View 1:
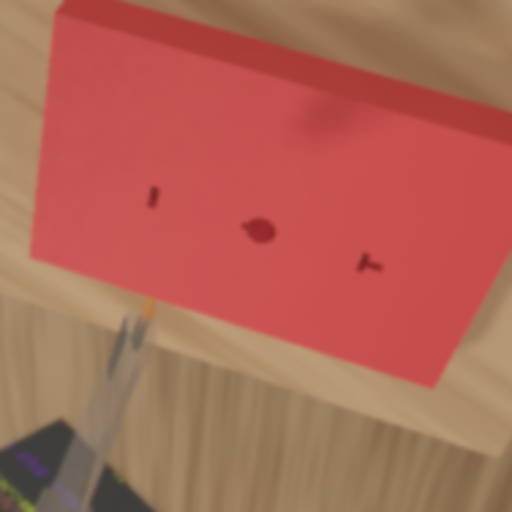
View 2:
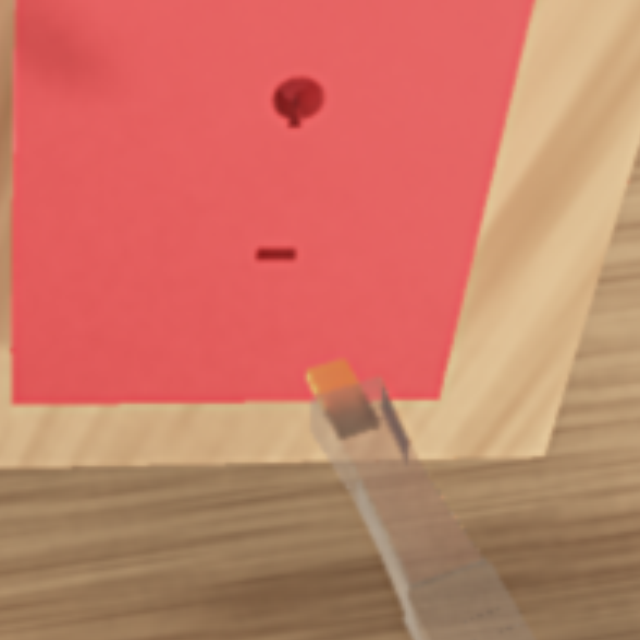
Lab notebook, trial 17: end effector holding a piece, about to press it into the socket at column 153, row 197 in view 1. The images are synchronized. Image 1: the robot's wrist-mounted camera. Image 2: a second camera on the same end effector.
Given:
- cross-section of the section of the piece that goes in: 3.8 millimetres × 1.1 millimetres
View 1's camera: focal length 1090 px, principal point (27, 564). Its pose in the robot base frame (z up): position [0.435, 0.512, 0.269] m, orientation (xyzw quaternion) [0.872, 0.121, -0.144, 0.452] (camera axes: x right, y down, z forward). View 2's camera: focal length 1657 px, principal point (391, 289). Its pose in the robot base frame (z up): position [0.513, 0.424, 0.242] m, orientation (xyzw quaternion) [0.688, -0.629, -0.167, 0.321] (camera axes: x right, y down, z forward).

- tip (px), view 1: (151, 303)
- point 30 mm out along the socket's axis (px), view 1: (95, 309)
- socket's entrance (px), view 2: (276, 254)
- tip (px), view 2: (325, 367)
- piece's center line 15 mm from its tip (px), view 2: (393, 491)
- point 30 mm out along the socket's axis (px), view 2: (318, 473)
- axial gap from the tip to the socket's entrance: 24.4 mm
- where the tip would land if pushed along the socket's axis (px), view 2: (289, 196)
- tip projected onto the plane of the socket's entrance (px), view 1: (194, 212)

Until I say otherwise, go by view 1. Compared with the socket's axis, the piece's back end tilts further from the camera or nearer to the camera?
further

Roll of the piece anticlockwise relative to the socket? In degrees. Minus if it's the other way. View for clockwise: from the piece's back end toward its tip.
9

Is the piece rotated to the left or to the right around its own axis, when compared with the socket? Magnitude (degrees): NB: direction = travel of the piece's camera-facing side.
9 degrees left

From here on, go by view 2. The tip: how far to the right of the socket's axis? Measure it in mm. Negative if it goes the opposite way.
2.4
